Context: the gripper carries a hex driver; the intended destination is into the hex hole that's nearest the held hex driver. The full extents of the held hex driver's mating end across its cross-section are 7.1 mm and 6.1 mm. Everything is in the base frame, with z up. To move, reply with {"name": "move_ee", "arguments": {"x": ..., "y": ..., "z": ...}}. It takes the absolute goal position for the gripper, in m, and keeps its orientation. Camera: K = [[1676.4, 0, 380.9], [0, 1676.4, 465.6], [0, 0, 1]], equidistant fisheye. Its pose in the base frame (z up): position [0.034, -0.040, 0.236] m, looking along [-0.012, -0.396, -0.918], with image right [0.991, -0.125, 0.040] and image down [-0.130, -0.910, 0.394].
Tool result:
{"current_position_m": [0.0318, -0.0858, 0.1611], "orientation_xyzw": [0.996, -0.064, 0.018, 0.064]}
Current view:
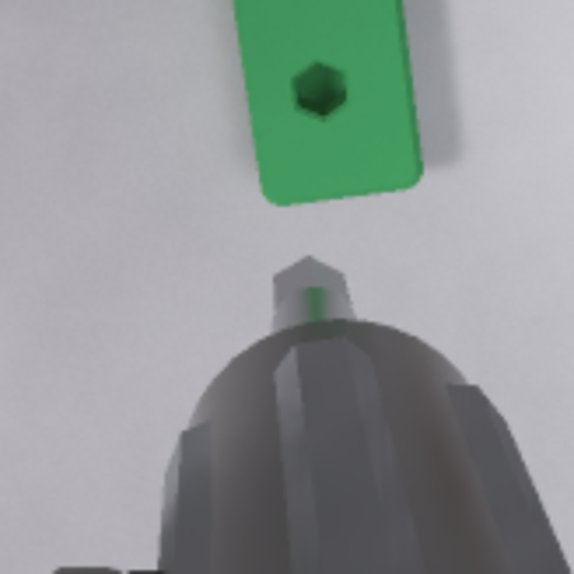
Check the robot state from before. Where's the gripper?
[0.0318, -0.0858, 0.1611]

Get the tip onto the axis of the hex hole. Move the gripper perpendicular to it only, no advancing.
{"name": "move_ee", "arguments": {"x": 0.0337, "y": -0.0839, "z": 0.1611}}
